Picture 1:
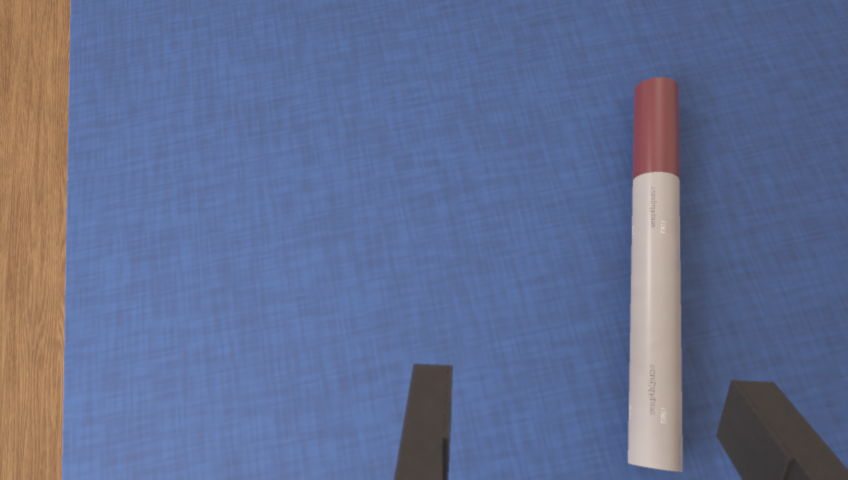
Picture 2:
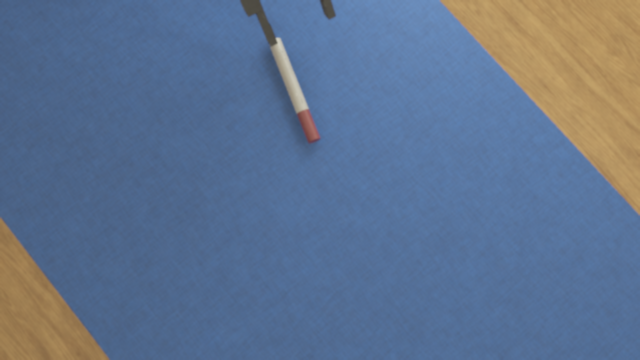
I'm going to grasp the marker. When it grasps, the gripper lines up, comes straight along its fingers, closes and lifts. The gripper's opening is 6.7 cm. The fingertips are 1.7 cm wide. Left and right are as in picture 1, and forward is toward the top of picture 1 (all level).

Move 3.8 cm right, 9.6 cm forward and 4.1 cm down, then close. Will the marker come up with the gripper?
Yes.
